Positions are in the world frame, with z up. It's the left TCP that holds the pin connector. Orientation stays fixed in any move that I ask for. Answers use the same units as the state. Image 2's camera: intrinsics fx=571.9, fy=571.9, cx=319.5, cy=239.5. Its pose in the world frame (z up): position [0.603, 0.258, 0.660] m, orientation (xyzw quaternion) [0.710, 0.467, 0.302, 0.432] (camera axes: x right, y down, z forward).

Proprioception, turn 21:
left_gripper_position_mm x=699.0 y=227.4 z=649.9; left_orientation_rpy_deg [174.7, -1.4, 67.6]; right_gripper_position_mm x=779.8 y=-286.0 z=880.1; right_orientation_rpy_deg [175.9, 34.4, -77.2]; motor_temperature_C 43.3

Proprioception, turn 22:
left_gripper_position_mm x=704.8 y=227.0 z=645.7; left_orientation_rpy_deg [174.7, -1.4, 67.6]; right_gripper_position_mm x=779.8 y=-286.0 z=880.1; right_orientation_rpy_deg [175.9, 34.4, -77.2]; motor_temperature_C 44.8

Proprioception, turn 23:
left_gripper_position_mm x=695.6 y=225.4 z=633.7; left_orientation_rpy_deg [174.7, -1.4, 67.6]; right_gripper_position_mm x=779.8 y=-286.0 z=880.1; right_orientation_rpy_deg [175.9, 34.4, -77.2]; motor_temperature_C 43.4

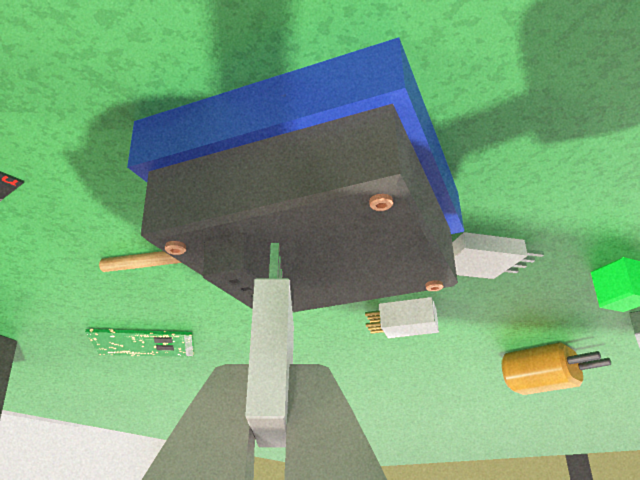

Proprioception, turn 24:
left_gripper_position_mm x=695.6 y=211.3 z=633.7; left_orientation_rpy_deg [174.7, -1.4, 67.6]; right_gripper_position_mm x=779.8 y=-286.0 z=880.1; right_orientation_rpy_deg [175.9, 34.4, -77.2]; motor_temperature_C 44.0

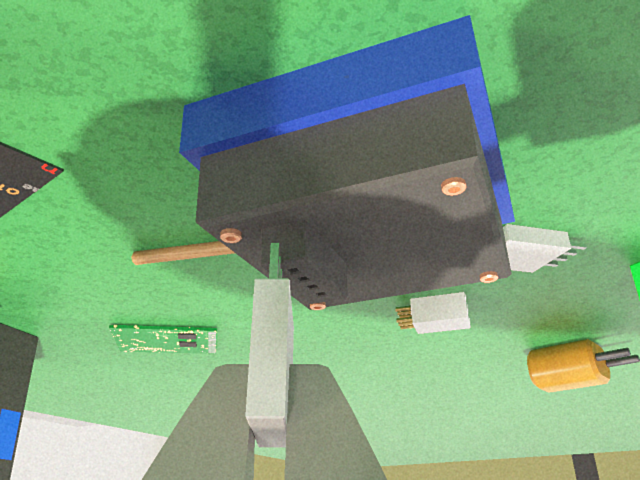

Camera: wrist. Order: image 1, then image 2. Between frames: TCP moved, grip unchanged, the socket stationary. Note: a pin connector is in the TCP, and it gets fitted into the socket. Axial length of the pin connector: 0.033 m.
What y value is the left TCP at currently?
211.3 mm

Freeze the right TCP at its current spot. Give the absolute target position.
x=779.8 y=-286.0 z=880.1

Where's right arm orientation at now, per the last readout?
[175.9, 34.4, -77.2]

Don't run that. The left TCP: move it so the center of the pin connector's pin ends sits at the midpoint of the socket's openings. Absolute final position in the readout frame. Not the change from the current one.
x=709.6 y=211.7 z=632.8
